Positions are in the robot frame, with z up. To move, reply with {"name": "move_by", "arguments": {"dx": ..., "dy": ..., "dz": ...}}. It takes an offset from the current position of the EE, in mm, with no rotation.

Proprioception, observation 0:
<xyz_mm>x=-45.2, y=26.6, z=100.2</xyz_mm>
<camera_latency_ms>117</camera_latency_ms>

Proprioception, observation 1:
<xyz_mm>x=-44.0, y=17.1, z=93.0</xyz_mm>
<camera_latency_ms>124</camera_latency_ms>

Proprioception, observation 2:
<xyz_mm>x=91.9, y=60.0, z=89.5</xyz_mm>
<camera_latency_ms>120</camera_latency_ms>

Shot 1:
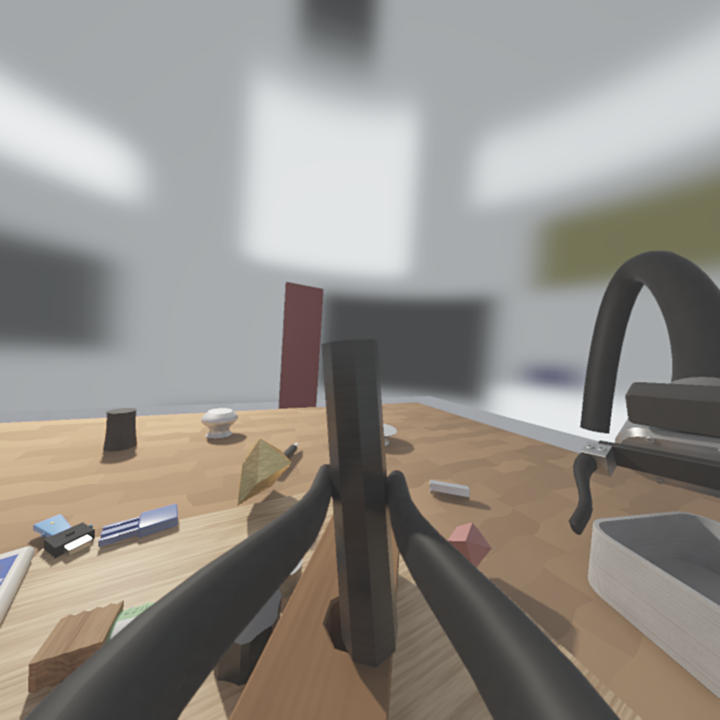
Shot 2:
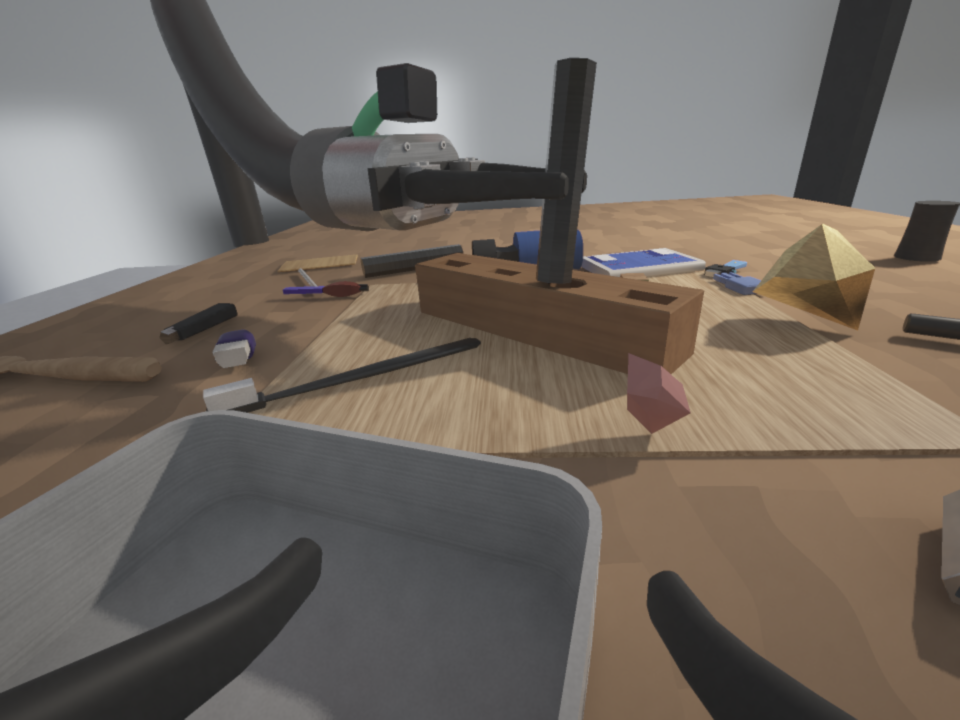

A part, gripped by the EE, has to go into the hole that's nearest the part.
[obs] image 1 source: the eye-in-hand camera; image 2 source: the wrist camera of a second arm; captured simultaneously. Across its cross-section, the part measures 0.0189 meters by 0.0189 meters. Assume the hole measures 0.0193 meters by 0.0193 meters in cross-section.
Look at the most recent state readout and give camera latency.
120 ms
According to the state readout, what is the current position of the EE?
x=91.9, y=60.0, z=89.5
